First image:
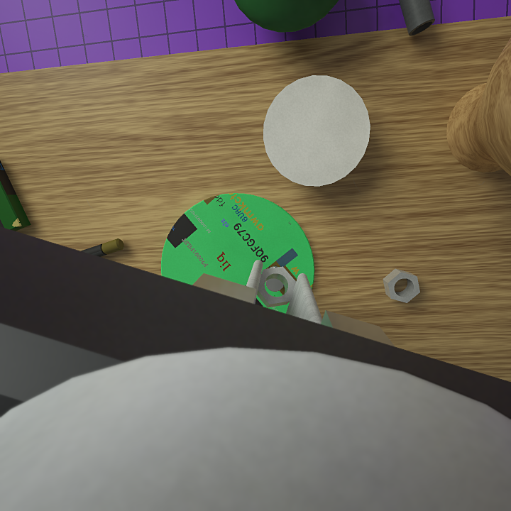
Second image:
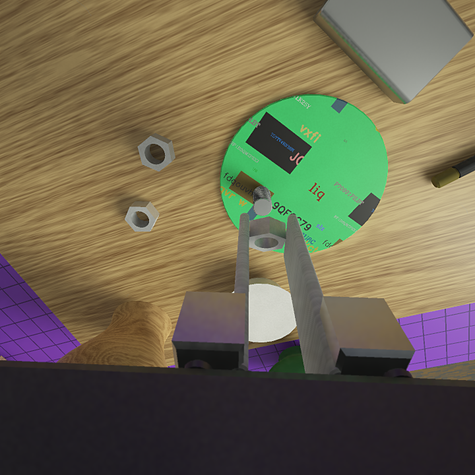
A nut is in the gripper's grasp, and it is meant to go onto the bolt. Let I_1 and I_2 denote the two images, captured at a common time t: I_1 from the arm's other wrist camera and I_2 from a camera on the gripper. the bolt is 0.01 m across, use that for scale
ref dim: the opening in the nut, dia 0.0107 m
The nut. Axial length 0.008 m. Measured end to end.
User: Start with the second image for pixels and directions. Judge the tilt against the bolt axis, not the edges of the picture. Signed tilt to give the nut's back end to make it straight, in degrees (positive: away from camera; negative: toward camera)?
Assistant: -31.6°
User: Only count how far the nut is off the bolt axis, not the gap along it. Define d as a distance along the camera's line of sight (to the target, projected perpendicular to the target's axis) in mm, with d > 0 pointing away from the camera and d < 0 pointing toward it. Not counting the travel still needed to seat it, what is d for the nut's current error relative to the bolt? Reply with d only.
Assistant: 1.9
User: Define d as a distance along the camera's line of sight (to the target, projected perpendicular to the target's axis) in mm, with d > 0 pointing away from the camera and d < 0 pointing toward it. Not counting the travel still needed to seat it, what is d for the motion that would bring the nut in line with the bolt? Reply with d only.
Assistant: -1.9
